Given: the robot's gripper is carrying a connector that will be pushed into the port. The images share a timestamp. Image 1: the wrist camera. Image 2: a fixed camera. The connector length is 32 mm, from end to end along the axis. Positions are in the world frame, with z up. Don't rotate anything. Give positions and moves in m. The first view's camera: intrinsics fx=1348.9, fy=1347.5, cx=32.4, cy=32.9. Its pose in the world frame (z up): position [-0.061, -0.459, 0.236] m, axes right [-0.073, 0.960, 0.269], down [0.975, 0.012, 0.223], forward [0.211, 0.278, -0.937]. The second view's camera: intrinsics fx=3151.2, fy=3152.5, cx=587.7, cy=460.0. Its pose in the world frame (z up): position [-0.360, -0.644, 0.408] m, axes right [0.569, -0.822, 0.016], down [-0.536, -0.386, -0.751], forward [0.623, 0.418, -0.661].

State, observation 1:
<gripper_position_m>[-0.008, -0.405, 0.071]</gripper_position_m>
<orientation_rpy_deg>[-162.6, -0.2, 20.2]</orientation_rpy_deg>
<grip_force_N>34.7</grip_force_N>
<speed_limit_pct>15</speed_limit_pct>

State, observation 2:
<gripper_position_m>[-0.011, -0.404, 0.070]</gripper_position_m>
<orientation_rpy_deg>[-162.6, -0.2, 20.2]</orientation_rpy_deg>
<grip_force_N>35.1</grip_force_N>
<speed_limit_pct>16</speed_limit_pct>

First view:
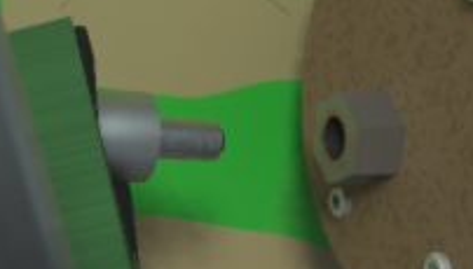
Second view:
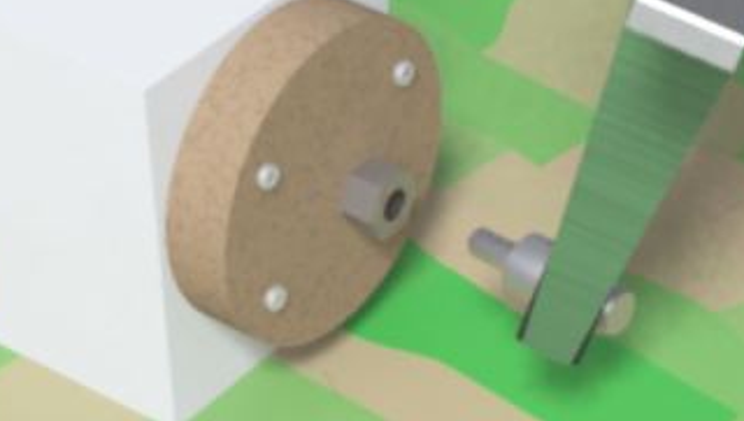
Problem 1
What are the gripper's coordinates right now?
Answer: [-0.011, -0.404, 0.070]

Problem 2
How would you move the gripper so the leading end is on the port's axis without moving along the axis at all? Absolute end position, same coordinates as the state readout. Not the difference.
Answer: [-0.011, -0.404, 0.070]
